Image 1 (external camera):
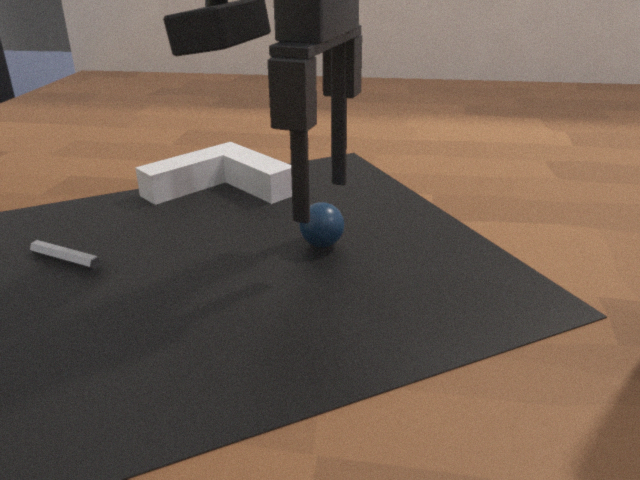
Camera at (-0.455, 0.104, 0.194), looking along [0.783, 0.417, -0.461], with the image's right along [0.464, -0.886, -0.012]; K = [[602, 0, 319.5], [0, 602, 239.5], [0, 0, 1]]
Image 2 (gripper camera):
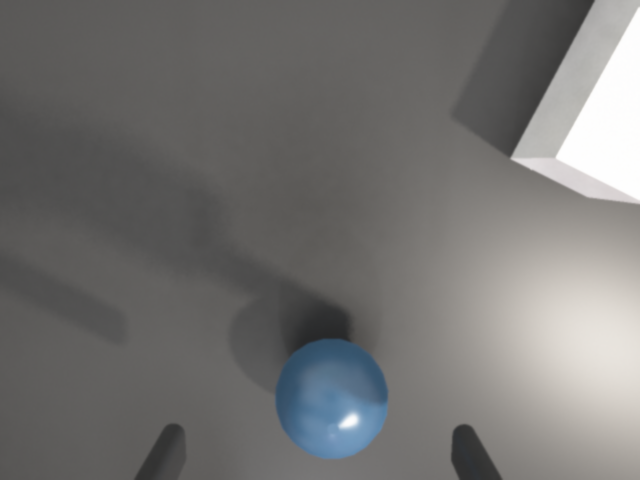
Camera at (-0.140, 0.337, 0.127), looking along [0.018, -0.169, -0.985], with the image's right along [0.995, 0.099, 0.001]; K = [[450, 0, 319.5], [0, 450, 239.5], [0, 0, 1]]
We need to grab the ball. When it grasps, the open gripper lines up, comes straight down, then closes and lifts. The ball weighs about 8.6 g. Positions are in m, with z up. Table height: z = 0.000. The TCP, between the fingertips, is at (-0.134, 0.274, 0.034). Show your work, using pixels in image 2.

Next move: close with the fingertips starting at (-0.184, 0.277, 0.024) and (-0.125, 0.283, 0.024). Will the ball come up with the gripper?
Open fingertips: (114, 388) and (358, 389)
Their height above the table: 0.024 m
Way in: a finger hits the ball at (365, 408).
Answer: No
